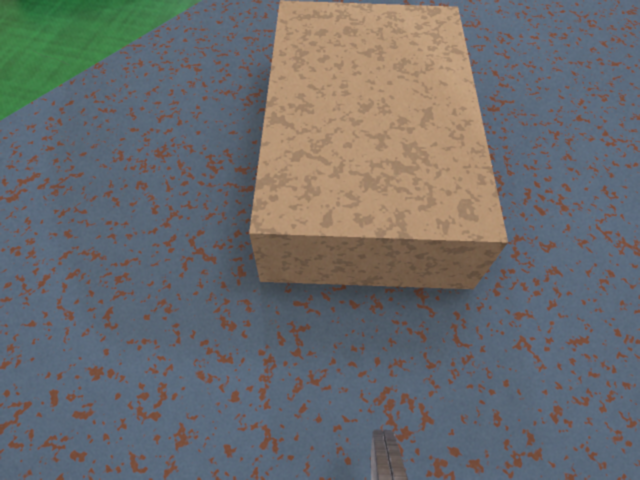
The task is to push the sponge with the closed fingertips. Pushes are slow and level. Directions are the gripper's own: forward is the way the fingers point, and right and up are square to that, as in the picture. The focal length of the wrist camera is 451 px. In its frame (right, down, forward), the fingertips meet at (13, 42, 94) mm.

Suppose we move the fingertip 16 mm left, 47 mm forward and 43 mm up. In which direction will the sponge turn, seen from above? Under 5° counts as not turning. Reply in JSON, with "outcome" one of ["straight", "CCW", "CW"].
{"outcome": "CW"}

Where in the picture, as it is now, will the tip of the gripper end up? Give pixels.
(315, 193)
